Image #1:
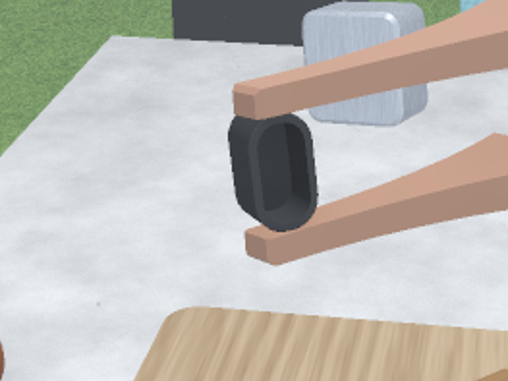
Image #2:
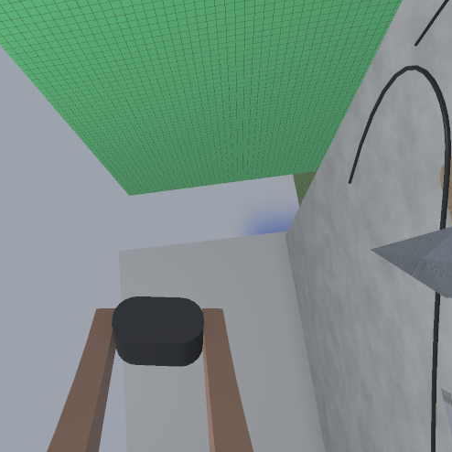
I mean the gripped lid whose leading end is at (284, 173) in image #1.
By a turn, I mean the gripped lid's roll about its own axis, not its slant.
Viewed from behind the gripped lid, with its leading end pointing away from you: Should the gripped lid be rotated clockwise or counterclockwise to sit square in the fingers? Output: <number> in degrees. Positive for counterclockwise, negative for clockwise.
3

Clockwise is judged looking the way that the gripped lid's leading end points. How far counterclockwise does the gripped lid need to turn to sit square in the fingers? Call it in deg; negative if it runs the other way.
3
